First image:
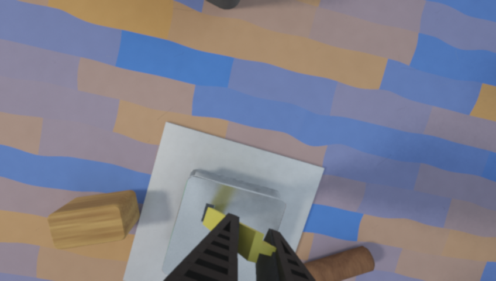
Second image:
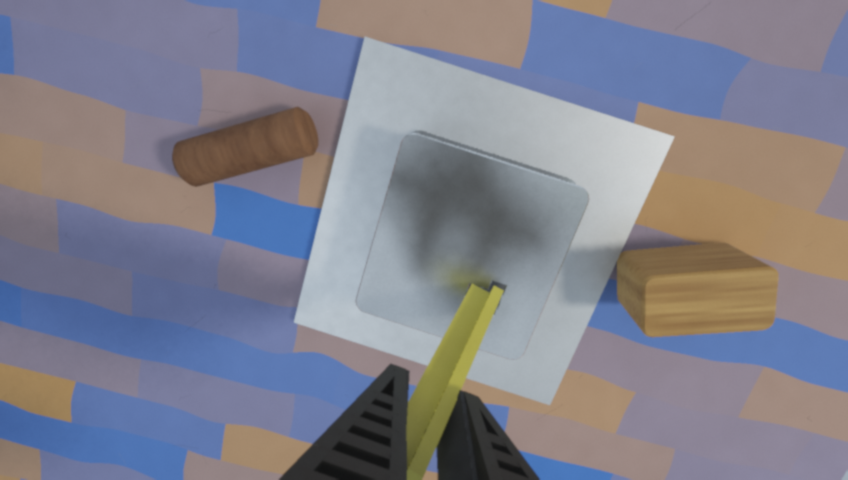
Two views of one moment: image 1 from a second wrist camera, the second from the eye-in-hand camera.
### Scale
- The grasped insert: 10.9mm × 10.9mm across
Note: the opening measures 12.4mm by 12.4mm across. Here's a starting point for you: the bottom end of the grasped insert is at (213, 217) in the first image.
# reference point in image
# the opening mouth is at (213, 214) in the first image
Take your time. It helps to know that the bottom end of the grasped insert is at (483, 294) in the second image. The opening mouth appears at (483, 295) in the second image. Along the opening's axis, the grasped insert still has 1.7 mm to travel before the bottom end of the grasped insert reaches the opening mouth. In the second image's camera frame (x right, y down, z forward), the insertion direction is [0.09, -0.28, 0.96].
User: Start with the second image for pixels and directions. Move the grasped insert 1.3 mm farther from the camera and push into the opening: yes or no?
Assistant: No. Swing the grasped insert's back end 18.4 degrees right and 11.6 degrees closer to the camera, pivoting on its leading end. Twist it 5.0 degrees counterclockwise, as seen from its back end. Then make that move, and slide it straight in.

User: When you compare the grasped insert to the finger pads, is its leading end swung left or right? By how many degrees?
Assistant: 13.7 degrees right
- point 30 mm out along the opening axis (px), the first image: (211, 237)
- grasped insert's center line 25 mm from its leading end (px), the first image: (225, 225)
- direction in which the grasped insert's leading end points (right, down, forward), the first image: [-0.38, 0.09, 0.92]
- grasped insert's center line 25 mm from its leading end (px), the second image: (462, 338)
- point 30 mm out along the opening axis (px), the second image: (487, 334)
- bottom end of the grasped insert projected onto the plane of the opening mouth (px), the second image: (483, 292)
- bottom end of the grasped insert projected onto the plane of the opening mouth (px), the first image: (213, 216)
